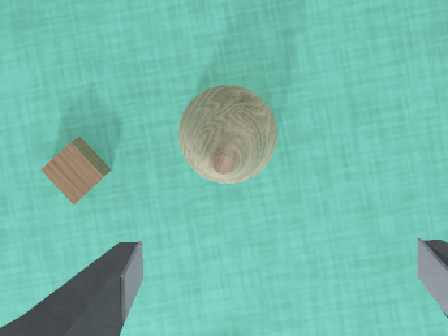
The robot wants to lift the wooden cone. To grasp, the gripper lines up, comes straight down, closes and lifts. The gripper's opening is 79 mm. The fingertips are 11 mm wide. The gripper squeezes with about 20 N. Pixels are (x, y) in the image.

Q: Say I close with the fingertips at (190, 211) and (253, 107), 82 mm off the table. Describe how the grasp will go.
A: It's held firmly, and lifts cleanly.
